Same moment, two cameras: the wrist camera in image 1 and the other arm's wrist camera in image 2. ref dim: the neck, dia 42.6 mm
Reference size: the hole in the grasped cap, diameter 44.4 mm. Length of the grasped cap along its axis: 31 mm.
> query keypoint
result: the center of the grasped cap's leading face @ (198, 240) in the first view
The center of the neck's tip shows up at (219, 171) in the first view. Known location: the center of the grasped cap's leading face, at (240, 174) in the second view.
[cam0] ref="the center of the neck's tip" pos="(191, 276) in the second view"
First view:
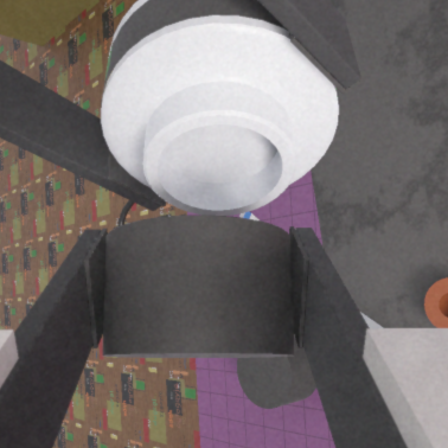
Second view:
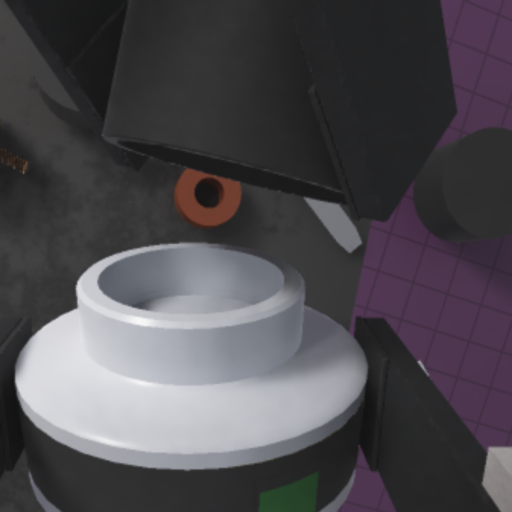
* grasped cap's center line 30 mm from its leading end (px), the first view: (198, 352)
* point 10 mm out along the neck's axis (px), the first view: (220, 199)
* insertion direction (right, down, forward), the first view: [0.01, -0.86, 0.51]
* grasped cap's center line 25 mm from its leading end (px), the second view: (277, 24)
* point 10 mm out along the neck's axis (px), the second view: (190, 224)
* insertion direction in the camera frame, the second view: [0.00, 0.88, 0.47]
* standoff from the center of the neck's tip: 18.6 mm
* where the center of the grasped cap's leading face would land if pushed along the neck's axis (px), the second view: (238, 275)
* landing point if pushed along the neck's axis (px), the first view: (198, 187)

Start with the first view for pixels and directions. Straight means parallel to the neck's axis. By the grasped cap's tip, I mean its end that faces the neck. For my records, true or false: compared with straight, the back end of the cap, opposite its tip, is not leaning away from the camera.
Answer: False

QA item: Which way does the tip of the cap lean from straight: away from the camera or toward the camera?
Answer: The tip leans 20.5° toward the camera.

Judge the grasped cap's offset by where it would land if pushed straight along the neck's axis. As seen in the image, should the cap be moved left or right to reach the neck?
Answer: Right

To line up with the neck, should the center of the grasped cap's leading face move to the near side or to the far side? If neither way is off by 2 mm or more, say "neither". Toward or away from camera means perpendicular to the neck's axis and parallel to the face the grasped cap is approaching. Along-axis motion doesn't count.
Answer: near side

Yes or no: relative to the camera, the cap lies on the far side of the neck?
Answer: Yes

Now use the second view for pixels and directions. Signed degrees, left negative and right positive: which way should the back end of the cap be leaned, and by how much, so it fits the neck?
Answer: -13.6°

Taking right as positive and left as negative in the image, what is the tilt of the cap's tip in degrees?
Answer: -13.6°
